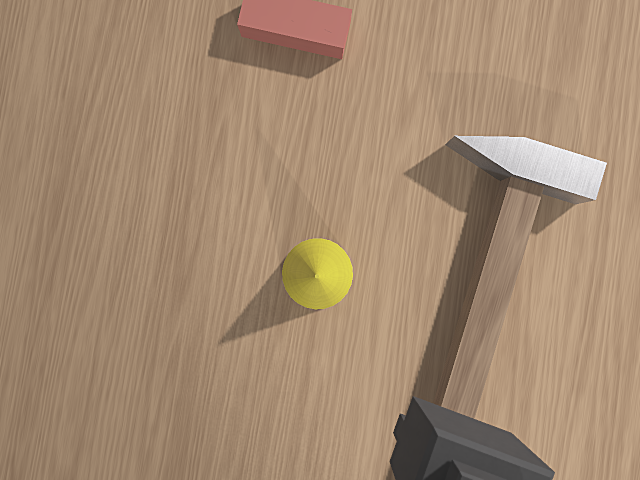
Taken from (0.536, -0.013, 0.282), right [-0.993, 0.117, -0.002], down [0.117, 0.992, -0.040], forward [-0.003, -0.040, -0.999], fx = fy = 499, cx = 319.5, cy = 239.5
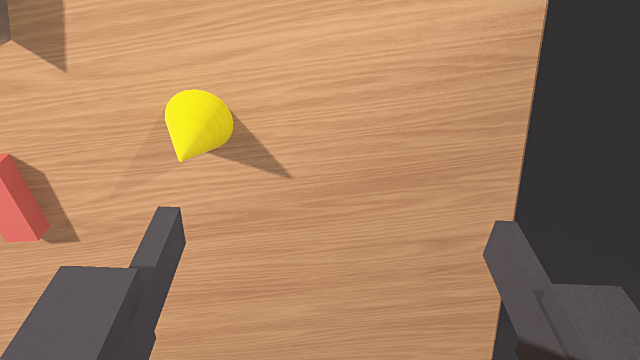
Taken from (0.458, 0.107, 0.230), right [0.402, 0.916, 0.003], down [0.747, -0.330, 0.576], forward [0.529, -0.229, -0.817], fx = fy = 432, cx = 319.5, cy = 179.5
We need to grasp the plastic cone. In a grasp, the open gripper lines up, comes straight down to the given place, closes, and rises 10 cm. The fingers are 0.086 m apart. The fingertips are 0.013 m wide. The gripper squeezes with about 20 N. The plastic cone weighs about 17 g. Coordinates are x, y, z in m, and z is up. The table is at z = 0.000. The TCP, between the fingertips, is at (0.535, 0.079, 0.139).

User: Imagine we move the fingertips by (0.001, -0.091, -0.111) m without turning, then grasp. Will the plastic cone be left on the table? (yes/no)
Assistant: no

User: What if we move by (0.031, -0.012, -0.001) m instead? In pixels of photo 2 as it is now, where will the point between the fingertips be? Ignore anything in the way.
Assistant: (338, 306)

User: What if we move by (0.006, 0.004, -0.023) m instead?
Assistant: (353, 191)

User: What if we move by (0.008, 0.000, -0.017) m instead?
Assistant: (346, 213)

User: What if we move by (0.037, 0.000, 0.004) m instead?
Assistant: (382, 320)
